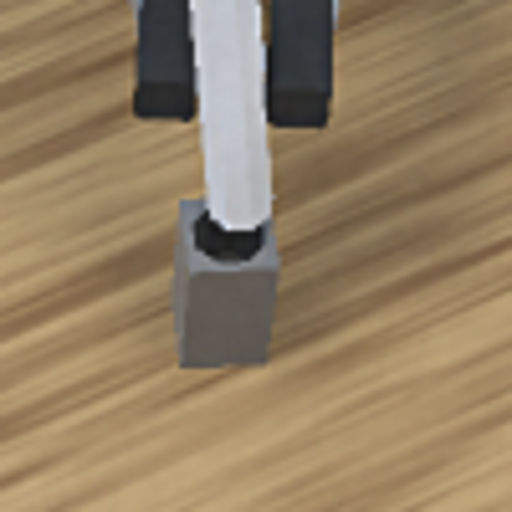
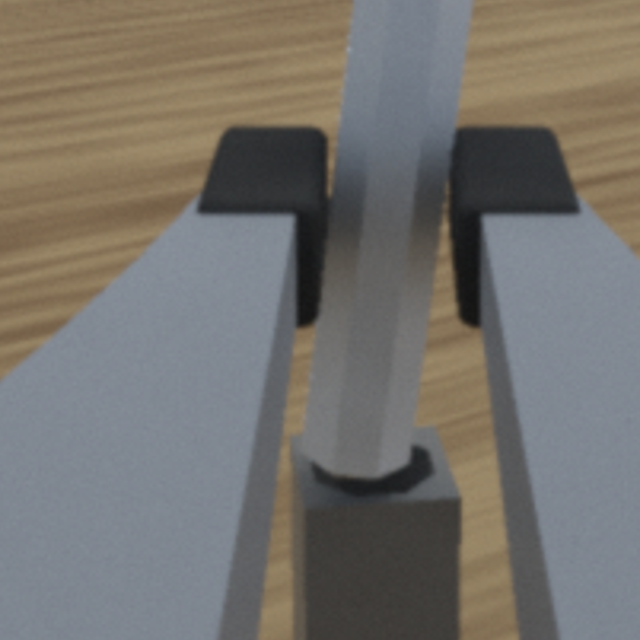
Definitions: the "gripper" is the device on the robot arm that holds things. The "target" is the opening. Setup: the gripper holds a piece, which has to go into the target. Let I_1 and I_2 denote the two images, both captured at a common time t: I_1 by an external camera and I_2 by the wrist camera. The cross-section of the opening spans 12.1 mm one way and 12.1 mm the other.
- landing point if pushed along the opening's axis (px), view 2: (355, 480)
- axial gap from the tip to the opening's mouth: 3.2 mm
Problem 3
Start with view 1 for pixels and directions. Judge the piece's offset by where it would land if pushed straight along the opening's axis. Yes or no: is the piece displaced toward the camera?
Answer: No
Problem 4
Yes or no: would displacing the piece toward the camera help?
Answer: Yes
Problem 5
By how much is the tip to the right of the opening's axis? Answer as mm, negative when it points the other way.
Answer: 1.5
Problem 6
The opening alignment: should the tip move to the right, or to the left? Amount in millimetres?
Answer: left, 1.5 mm
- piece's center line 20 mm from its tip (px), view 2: (378, 265)
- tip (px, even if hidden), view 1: (241, 207)
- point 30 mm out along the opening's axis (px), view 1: (241, 124)
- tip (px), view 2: (354, 451)
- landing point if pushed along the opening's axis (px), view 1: (239, 218)
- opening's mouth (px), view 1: (229, 233)
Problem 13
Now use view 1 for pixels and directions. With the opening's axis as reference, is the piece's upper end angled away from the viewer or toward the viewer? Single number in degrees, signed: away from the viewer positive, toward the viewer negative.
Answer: 4
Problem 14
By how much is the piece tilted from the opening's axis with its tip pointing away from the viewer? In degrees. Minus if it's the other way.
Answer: -4
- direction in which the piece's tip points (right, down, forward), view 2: [-0.12, 0.95, 0.28]
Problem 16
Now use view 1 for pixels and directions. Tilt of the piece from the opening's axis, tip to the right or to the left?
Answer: right
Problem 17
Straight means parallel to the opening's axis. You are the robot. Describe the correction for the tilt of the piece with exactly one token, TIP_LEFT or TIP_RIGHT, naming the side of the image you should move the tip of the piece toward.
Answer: TIP_LEFT
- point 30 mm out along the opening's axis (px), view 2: (371, 178)
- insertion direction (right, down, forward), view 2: [0.00, 0.98, 0.21]
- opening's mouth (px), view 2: (372, 465)
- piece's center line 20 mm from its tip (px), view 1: (234, 128)
